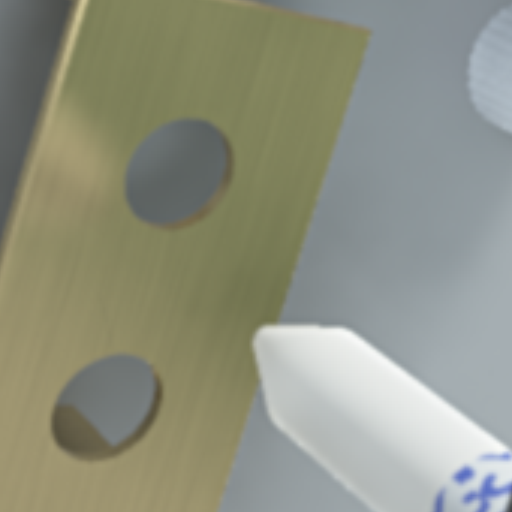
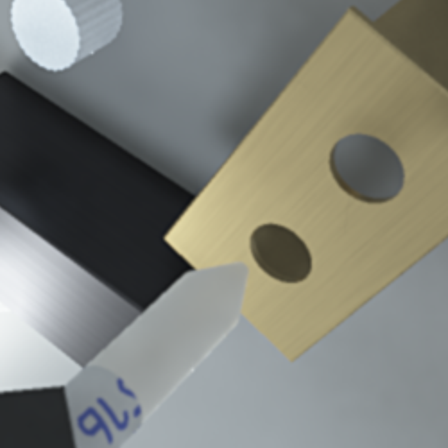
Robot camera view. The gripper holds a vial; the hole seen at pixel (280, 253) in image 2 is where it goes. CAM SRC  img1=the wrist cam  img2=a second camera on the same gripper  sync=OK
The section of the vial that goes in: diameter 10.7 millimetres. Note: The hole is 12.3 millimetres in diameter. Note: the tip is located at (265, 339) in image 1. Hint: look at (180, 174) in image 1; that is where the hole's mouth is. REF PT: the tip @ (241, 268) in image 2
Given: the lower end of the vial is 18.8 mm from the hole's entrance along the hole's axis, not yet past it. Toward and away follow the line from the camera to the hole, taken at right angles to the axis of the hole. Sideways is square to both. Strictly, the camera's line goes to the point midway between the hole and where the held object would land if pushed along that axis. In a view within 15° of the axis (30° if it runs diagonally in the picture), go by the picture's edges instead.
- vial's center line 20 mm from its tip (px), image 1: (379, 431)
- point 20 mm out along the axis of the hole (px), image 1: (279, 245)
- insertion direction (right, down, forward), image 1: [-0.65, -0.30, 0.70]
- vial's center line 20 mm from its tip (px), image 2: (170, 338)
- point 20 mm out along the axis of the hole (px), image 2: (220, 314)
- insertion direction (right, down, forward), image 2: [0.65, -0.44, 0.62]
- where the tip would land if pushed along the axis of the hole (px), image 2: (298, 212)
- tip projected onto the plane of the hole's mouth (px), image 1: (175, 266)
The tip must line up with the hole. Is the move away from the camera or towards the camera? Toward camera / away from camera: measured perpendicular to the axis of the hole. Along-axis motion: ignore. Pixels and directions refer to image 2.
away
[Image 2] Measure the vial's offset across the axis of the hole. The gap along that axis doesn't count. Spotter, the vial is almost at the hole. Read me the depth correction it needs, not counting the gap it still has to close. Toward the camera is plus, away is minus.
-10.0 mm
